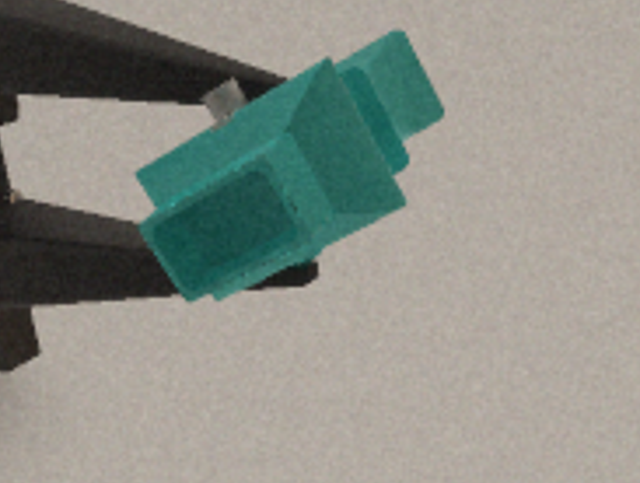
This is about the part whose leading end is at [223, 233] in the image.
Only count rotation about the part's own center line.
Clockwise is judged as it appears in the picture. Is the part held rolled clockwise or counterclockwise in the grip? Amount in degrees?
counterclockwise, 27.5 deg
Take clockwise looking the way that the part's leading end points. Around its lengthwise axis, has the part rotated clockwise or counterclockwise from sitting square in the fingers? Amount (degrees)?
clockwise, 27.5 deg
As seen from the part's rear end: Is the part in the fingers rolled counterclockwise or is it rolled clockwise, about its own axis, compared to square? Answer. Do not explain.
clockwise
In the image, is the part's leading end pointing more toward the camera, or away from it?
toward
